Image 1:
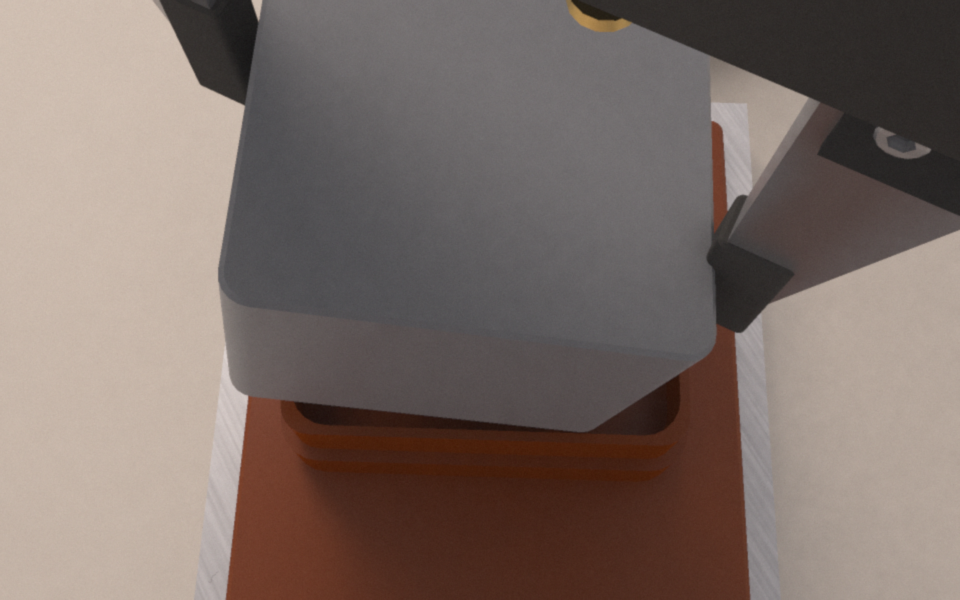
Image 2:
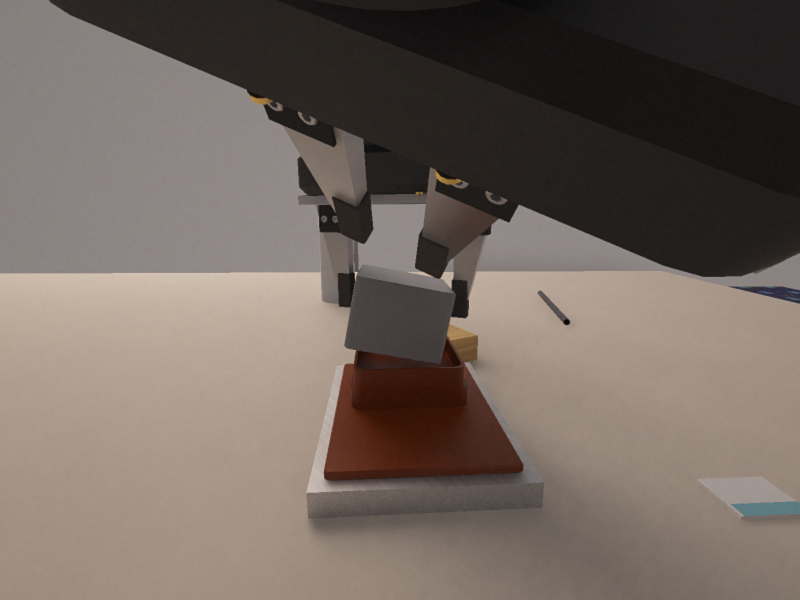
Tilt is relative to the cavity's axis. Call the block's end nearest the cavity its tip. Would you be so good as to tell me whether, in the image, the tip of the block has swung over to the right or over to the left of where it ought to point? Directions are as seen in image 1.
It has swung 11.2° over to the left.
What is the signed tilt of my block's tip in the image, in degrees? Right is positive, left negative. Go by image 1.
-11.2°
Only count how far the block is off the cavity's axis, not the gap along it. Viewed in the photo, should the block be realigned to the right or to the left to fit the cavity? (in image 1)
Right
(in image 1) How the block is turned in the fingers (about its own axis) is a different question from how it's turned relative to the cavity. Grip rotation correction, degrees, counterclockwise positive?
-23.4°
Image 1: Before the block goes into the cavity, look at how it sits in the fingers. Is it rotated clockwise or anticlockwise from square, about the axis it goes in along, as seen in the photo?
It's rotated anticlockwise from square.
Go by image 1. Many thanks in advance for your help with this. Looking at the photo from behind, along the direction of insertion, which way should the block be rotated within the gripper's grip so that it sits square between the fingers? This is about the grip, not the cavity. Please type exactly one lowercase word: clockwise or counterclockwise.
clockwise
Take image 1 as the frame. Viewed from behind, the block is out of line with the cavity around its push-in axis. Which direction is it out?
Clockwise
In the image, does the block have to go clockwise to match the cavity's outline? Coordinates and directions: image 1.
No.
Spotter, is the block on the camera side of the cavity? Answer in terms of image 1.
Yes
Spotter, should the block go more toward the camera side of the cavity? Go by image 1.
No
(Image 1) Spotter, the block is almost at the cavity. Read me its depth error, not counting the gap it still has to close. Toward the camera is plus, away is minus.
+1.4 mm
